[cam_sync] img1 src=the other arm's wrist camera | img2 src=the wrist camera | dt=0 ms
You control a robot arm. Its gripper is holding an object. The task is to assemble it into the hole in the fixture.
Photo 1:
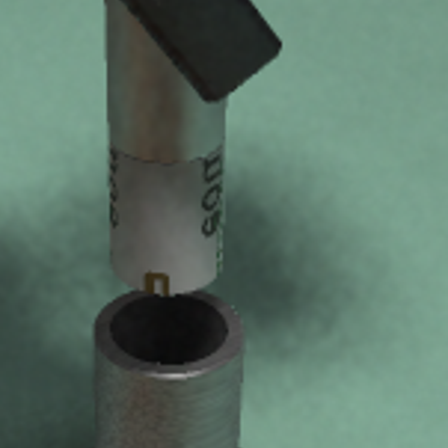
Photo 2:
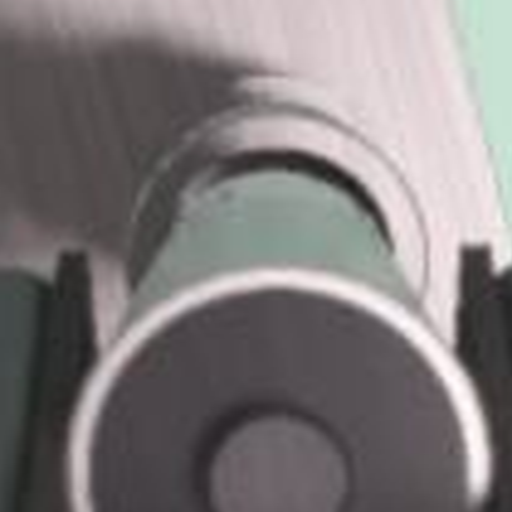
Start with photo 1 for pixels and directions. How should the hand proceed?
It's lined up and straight, so push it straight in.
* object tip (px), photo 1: (166, 264)
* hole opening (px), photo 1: (168, 328)
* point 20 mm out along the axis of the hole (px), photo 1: (170, 201)
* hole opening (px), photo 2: (276, 264)
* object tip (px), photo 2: (274, 289)
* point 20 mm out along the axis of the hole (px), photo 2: (278, 303)
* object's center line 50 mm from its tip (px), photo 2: (278, 475)
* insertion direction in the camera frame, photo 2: [0.01, -0.09, 1.00]
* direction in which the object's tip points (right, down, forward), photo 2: [0.01, -0.10, 1.00]
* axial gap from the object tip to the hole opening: 10.3 mm
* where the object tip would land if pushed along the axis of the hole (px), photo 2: (273, 270)
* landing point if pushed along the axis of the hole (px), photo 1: (165, 328)
